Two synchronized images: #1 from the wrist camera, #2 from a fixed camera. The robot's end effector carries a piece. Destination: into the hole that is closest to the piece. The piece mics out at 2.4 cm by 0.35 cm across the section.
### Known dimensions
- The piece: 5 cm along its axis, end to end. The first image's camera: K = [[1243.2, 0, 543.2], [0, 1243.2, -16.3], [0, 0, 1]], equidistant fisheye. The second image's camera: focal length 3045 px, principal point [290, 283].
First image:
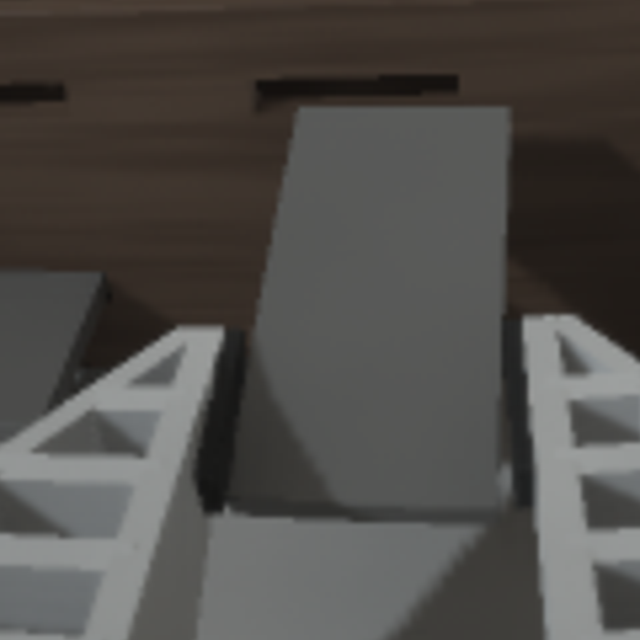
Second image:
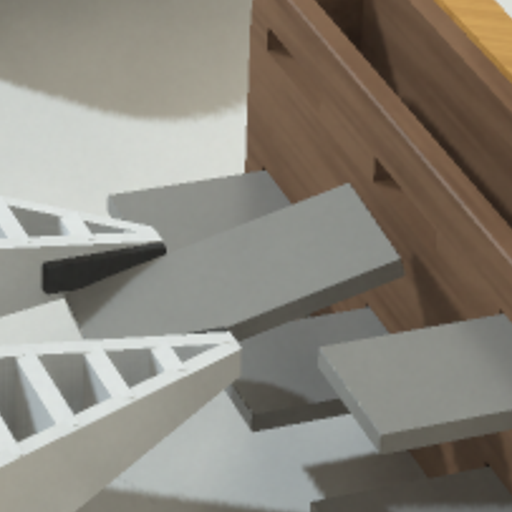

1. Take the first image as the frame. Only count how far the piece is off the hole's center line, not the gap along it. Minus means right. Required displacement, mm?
6.2 mm

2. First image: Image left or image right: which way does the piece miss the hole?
Image right

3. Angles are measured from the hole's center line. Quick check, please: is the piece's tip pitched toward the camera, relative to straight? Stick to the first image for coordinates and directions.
Yes

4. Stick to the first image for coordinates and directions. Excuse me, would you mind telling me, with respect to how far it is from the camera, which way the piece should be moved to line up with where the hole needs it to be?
Farther from the camera

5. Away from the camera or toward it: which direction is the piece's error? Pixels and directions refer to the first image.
Toward the camera.
